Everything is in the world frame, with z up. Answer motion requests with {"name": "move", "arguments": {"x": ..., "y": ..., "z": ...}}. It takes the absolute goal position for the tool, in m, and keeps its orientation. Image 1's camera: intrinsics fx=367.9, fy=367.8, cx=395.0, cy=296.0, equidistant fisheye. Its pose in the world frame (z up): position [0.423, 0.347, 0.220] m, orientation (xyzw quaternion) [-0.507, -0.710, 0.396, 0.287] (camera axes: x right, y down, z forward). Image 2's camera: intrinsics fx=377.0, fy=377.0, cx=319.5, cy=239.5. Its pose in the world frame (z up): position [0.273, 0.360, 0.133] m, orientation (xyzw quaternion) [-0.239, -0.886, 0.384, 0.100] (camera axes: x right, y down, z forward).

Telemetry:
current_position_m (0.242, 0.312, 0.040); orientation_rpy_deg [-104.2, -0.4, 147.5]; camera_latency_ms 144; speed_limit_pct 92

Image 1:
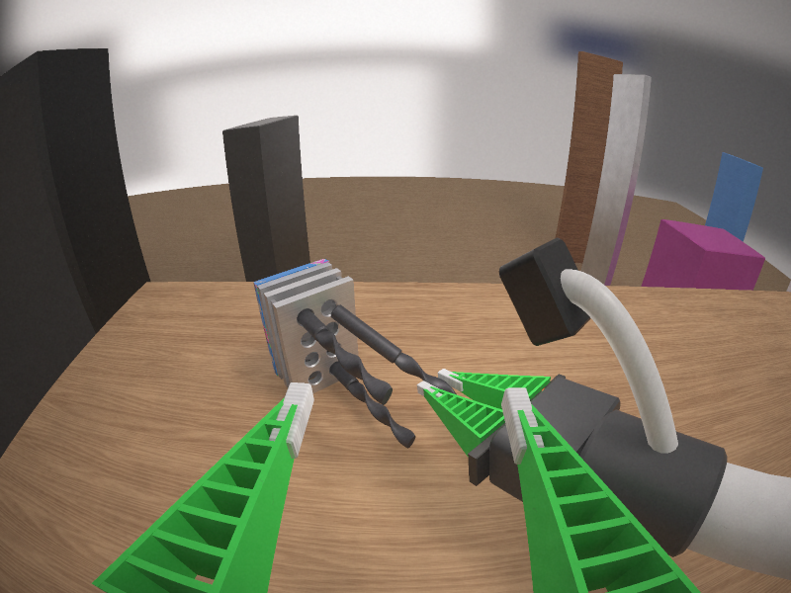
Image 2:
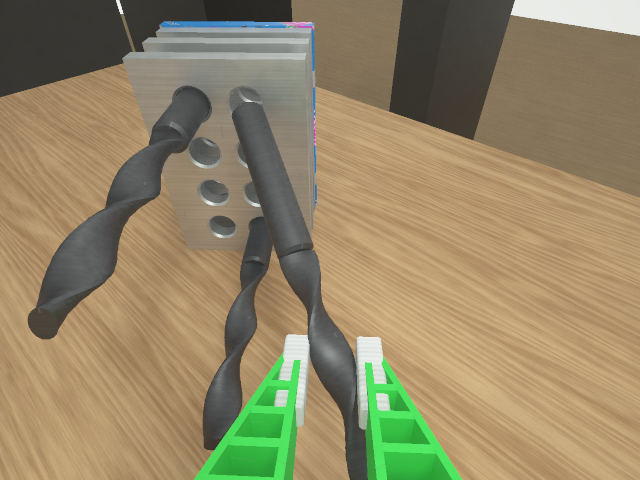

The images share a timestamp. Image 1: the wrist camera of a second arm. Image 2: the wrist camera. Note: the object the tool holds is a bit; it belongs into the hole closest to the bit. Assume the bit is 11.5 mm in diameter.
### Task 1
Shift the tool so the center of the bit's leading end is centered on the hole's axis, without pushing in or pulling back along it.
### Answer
{"name": "move", "arguments": {"x": 0.243, "y": 0.311, "z": 0.040}}
